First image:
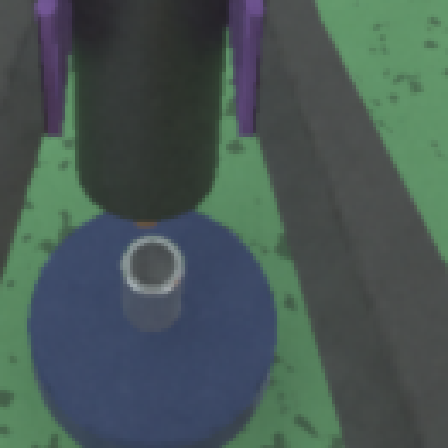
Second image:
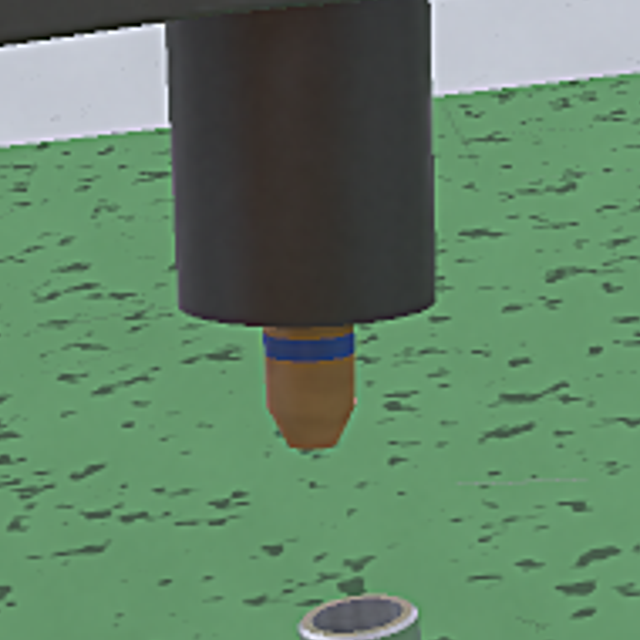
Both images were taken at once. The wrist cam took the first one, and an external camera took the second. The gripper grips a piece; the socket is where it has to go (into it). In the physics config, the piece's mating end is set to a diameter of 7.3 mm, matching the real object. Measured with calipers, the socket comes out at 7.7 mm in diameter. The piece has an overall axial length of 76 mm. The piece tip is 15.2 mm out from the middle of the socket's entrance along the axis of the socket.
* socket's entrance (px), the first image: x=152, y=263
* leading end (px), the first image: x=145, y=217
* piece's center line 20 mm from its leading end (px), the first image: x=147, y=123
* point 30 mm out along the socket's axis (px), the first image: x=155, y=154
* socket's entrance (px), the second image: x=357, y=615
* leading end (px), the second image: x=312, y=444
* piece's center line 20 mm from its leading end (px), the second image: x=304, y=201
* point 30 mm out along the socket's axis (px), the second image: x=306, y=269
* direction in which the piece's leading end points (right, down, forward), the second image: [0.00, 0.95, 0.30]
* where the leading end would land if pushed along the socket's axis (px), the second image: x=338, y=616
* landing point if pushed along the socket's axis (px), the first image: x=144, y=269
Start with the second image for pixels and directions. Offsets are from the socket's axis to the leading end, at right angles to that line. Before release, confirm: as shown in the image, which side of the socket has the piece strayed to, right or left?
Left
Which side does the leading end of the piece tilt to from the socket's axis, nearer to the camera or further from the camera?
nearer
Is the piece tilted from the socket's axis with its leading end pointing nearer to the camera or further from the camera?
nearer
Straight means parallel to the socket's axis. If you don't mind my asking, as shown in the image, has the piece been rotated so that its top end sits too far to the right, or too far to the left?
Its top end sits 6° too far to the right.
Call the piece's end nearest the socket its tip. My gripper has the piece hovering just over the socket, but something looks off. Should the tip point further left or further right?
Further right.
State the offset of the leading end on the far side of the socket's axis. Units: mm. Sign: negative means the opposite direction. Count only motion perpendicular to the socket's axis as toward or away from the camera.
0
